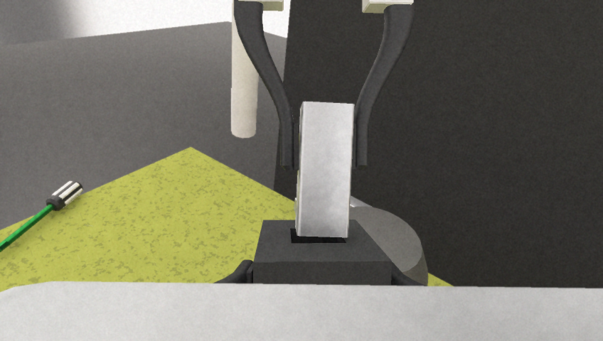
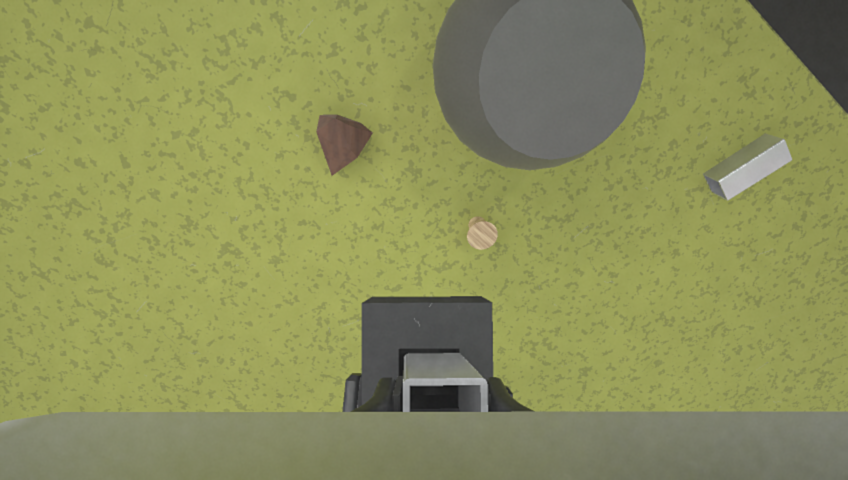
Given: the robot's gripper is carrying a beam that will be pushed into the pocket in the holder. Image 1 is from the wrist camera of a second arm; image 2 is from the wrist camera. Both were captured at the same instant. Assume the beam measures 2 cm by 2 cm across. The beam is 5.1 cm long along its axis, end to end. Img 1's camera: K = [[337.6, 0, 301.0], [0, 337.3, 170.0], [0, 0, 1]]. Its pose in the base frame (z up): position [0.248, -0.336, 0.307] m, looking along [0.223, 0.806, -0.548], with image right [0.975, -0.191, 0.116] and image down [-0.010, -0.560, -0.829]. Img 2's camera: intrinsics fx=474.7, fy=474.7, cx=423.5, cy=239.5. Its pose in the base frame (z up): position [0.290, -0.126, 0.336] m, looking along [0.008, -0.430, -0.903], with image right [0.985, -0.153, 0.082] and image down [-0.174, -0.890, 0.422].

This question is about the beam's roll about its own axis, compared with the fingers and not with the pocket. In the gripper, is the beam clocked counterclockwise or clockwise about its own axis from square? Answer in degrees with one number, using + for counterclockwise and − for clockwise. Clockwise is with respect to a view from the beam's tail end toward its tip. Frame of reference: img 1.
0
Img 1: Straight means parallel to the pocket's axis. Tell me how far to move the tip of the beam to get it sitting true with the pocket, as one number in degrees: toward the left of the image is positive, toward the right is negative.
-2°
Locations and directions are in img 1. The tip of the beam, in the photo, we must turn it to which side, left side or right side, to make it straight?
right
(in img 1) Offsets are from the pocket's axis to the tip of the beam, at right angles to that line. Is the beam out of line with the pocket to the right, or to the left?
right
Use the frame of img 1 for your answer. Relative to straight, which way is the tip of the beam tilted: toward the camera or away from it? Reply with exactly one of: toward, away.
toward
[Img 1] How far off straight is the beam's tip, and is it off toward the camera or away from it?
4°, toward the camera
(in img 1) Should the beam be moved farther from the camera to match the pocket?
Yes
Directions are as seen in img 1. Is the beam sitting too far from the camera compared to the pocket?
No
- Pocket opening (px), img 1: (316, 235)
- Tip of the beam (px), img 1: (320, 231)
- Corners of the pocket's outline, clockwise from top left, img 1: (290, 228), (337, 228), (346, 242), (291, 243)
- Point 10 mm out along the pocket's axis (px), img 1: (316, 211)
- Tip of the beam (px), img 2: (433, 383)
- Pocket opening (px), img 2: (429, 379)
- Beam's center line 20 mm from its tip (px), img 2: (437, 395)
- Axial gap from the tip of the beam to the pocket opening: 1.8 mm
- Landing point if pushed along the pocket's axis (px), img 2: (433, 382)
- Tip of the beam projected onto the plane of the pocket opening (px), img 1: (320, 235)
